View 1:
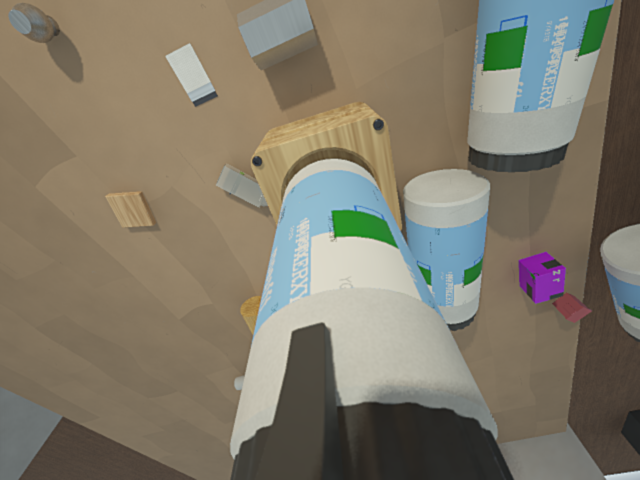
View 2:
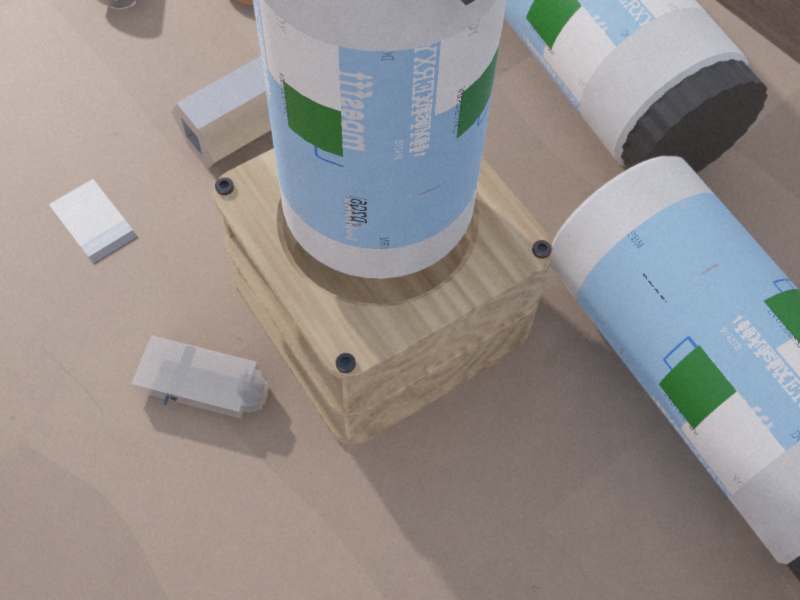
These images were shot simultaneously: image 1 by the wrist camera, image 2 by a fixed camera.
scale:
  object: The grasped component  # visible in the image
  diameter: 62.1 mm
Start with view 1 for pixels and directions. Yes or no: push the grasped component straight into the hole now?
Yes. It's lined up and straight, so guide it straight in.
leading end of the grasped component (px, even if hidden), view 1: [331, 206]
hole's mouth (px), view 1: [330, 198]
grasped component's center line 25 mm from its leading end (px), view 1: [334, 226]
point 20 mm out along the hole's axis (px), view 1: [332, 211]
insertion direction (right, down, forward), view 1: [-0.02, -0.56, 0.83]
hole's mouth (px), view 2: [378, 216]
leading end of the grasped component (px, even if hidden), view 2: [378, 197]
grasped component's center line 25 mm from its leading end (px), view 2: [378, 152]
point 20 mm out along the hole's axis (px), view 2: [378, 183]
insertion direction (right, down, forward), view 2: [-0.02, 0.46, 0.89]
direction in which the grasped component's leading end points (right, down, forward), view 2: [-0.02, 0.46, 0.89]
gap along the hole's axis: 12.0 mm
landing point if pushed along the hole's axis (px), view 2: [378, 217]
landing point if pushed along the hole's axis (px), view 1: [330, 198]
